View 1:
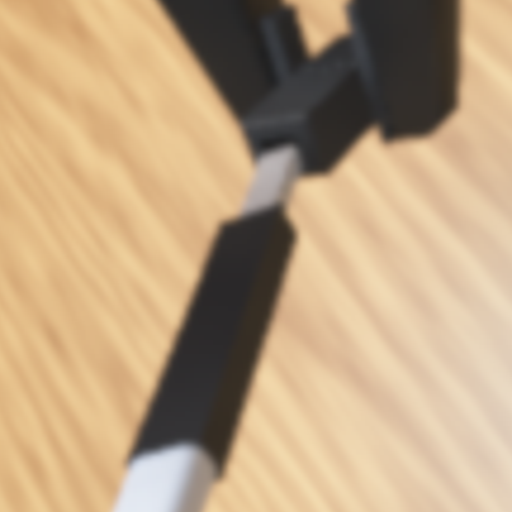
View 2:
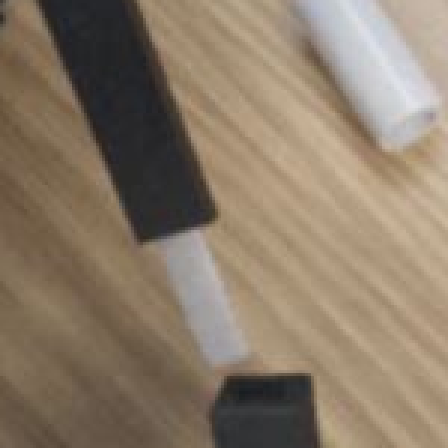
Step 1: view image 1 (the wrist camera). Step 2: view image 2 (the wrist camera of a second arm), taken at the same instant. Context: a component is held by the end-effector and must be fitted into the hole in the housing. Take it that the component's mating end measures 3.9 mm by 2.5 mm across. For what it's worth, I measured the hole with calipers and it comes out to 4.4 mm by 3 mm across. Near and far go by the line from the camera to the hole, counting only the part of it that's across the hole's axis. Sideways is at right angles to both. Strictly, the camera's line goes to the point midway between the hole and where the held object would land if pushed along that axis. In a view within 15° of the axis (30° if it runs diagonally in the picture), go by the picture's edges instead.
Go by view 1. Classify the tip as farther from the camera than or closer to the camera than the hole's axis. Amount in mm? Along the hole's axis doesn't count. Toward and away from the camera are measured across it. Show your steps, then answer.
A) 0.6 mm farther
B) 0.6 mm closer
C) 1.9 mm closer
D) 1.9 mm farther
View 1: tip at (283, 161), hole at (281, 151)
View 2: tip at (231, 359), hole at (261, 390)
Let g be the gap along the axis, d the offset away from view 1's camera, and s the offset downward in view 1
s ≈ 0.8 mm
In view 1 it looks 0.5 mm out along the axis: 0.61 g + 0.79 d = 0.5
In view 2 it looks 3.0 mm out along the axis: 0.87 g + 0.13 d + 0.47 s = 3.0
Solving: g = 3.3 mm, d = -1.9 mm
Answer: C
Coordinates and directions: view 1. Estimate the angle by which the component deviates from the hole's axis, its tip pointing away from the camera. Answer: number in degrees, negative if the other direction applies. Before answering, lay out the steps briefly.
Tip at (283, 161)
30 mm back along its center line: (216, 349)
If it were straight, that would be at (118, 324)
The difference has a component of 41.3 px closer to the camera
At about 8.94 px/mm, that's 41.3 / 8.94 = 4.6 mm
Its tail end leans asin(4.6 / 30) = 9° that way, so its tip points farther from the camera
Answer: 9
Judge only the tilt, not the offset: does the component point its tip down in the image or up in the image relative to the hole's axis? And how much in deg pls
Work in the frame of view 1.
Up, 13 deg
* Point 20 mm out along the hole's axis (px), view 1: (180, 250)
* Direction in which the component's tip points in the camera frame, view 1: [0.10, -0.61, 0.79]
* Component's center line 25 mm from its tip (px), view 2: (116, 70)
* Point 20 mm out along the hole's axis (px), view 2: (228, 171)
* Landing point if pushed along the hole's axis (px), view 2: (237, 392)
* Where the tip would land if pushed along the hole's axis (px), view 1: (298, 146)
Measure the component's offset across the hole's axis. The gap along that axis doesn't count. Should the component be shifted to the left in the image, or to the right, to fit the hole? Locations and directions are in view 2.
It should be shifted to the right.
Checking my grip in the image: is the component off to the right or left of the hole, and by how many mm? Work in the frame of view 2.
Left, 2.1 mm
